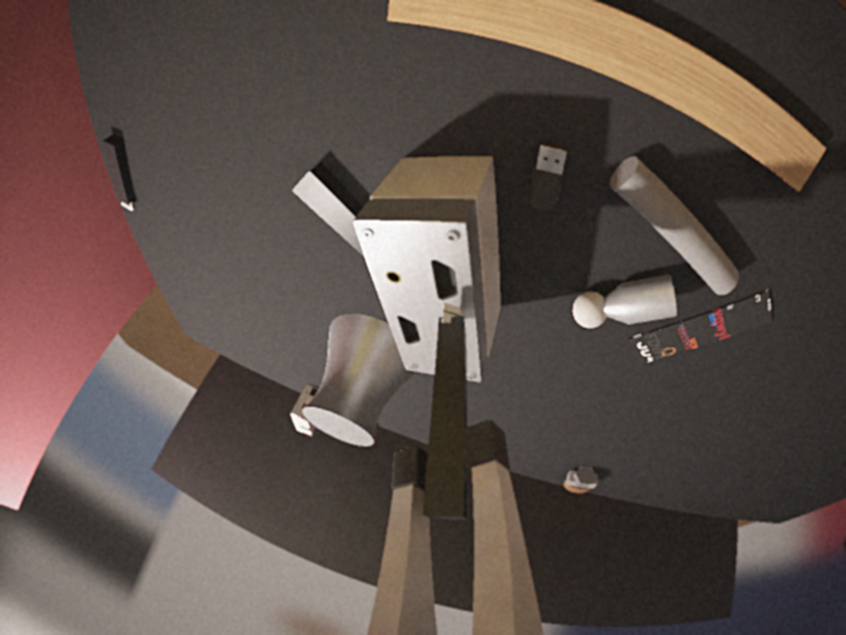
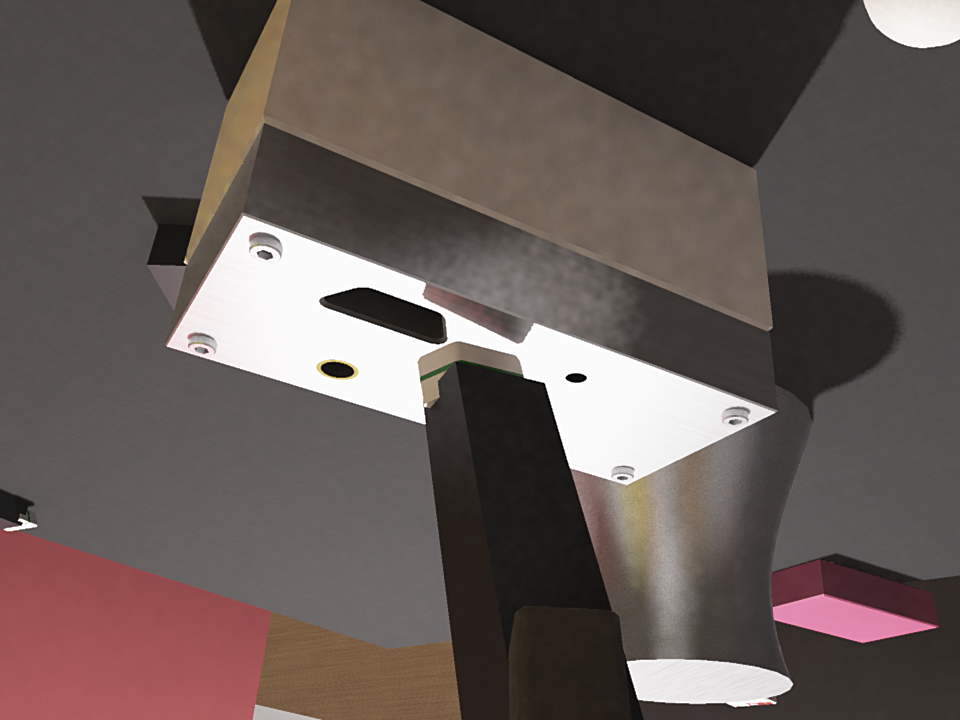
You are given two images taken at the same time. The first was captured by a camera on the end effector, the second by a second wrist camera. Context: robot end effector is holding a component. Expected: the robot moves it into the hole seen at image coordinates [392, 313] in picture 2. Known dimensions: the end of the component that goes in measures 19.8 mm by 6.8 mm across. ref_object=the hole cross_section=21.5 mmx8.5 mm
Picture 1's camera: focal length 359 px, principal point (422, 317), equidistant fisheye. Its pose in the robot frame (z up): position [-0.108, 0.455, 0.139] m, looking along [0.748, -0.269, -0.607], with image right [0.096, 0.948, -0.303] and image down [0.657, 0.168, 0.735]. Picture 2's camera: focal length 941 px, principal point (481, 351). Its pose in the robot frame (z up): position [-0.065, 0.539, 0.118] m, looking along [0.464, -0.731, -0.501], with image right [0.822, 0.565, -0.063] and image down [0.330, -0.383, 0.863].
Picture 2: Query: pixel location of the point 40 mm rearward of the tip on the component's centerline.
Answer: (525, 588)
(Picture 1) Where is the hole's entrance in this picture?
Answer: (445, 281)
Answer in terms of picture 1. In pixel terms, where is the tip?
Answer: (453, 315)
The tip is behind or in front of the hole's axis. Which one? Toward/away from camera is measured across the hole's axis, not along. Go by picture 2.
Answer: Behind
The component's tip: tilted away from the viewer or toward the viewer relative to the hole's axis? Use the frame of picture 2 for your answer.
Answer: Away
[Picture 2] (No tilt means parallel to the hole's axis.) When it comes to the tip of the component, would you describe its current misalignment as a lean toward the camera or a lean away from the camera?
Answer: Away
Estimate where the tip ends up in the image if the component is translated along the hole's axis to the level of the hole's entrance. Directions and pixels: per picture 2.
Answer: (479, 333)
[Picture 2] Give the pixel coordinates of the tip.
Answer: (477, 359)
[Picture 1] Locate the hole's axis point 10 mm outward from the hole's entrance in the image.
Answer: (438, 298)
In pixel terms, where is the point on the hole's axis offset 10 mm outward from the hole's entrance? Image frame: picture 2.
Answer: (385, 367)
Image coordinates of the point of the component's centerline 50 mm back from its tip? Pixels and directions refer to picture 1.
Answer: (450, 430)
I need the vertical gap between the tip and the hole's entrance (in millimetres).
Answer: 5 mm
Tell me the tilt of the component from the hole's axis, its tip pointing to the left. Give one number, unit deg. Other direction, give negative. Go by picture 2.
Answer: 12
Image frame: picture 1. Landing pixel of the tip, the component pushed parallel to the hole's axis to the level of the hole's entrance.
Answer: (456, 307)
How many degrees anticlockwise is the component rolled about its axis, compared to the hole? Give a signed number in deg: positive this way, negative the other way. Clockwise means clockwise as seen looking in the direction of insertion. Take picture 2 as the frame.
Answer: -2
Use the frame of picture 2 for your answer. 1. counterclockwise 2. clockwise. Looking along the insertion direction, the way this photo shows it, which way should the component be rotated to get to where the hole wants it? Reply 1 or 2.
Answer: 1
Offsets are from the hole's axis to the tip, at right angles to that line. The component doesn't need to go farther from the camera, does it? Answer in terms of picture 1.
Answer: No, it doesn't.
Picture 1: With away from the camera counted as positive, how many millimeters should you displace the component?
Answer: -13 mm
